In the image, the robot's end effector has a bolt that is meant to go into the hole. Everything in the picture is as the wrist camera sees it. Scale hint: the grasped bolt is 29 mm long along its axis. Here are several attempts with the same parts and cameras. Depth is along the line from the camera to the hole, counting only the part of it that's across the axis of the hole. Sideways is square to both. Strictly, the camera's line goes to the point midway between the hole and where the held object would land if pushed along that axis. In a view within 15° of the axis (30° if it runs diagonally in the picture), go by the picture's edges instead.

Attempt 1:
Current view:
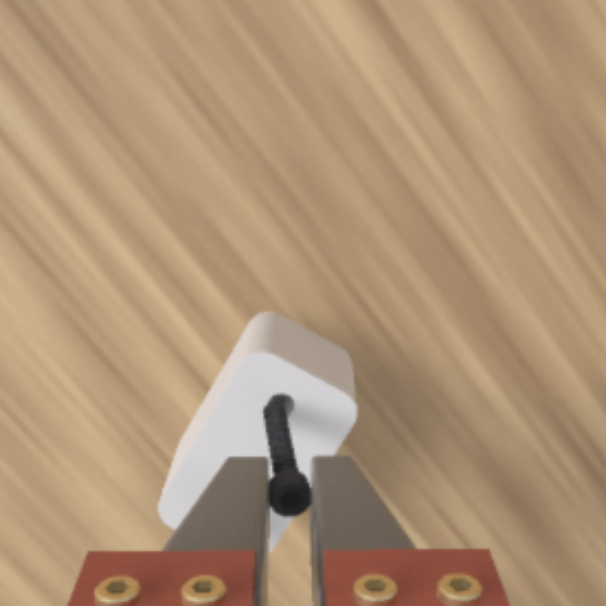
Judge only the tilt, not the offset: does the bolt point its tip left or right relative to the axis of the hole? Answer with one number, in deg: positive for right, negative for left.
-8
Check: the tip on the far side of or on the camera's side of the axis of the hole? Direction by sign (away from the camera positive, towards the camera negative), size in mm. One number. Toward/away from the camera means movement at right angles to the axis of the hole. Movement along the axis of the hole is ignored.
+0.2
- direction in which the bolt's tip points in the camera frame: [-0.13, -0.37, 0.92]

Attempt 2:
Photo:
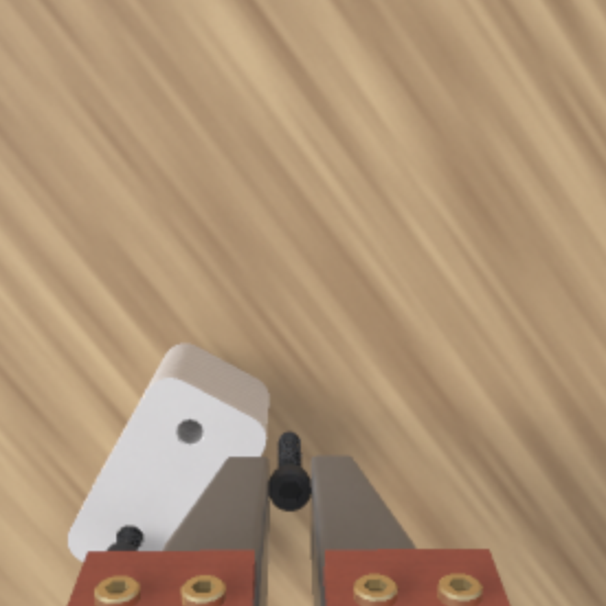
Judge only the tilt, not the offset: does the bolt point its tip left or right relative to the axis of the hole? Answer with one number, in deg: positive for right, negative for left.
+1
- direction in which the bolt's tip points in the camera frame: [-0.04, -0.14, 0.99]

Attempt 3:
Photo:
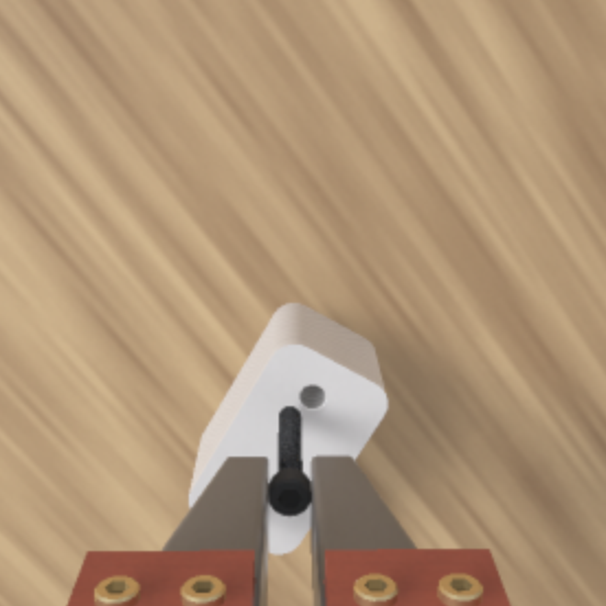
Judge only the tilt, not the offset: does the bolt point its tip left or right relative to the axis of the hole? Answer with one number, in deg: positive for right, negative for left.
0
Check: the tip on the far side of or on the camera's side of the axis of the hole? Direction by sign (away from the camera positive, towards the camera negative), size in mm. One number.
+2.3
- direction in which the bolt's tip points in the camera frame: [-0.03, -0.34, 0.94]

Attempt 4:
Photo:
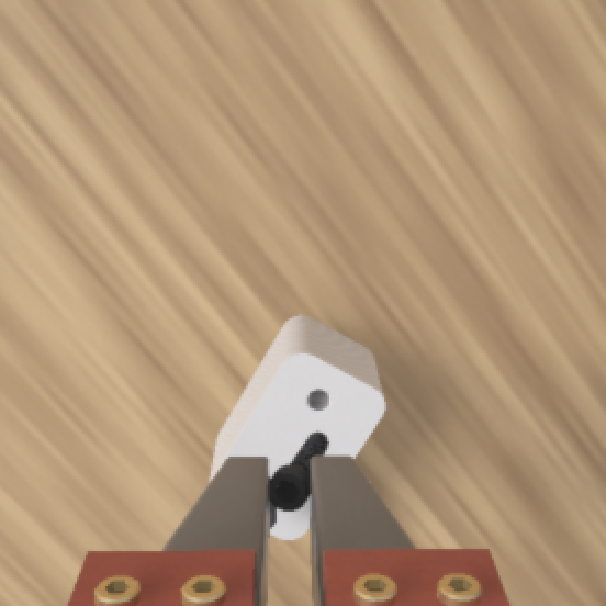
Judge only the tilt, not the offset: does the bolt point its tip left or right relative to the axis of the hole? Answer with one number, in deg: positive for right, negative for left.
+10
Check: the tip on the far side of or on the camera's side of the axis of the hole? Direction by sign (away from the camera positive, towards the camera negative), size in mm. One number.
-1.4
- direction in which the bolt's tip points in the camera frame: [0.15, -0.14, 0.98]

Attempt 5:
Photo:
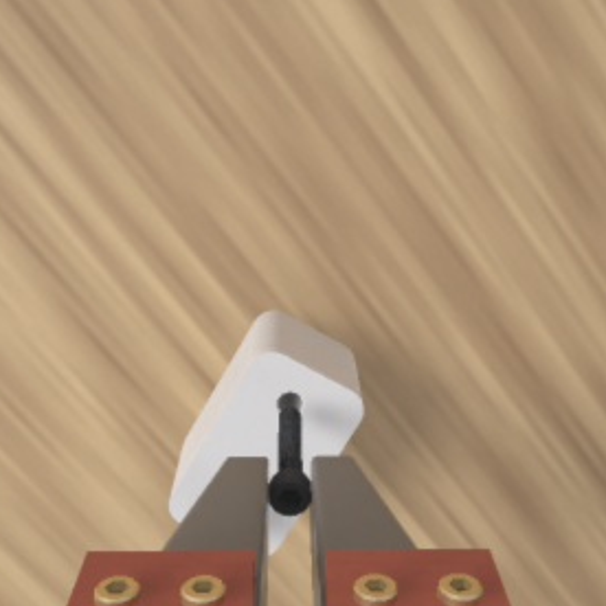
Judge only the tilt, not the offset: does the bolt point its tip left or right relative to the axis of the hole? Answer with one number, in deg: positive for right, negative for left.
0
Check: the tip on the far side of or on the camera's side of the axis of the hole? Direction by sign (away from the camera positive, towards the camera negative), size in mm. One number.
0.0
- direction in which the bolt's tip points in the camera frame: [-0.03, -0.34, 0.94]

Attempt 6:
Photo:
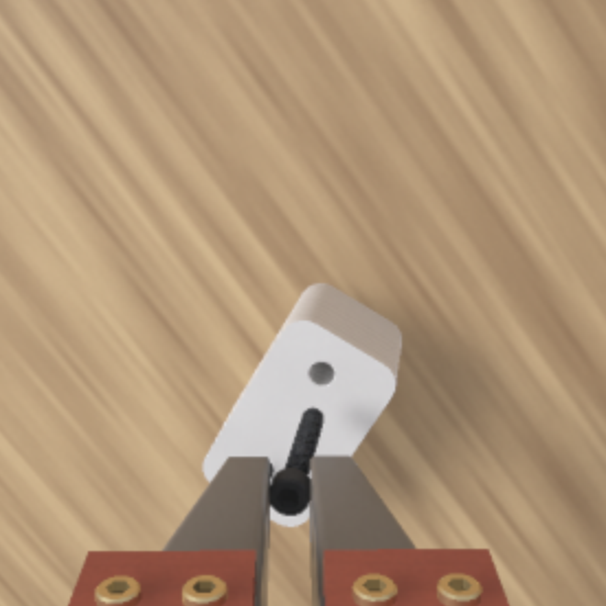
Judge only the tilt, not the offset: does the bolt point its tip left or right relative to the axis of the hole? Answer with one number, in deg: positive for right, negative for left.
-1
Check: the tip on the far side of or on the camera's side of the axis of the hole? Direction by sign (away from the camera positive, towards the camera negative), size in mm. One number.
+5.2
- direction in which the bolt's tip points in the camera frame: [0.12, -0.32, 0.94]

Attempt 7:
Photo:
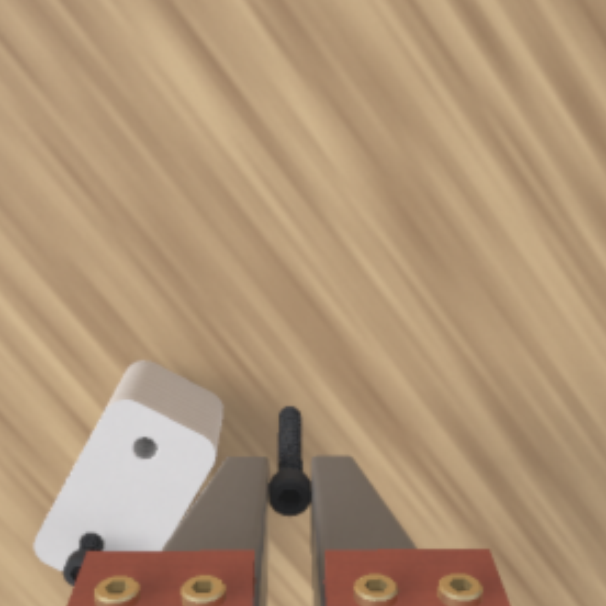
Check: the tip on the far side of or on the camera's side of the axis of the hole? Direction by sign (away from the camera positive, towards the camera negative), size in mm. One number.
-16.7
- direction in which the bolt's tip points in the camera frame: [-0.03, -0.34, 0.94]

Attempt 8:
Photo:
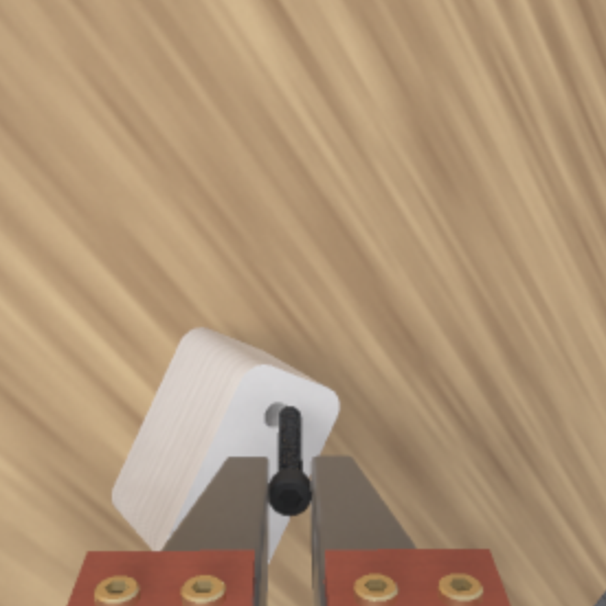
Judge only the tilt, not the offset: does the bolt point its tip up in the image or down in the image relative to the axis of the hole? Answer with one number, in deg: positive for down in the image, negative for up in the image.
-20
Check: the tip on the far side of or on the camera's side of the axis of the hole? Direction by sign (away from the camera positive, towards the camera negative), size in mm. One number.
+1.3
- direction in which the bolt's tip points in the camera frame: [-0.03, -0.34, 0.94]
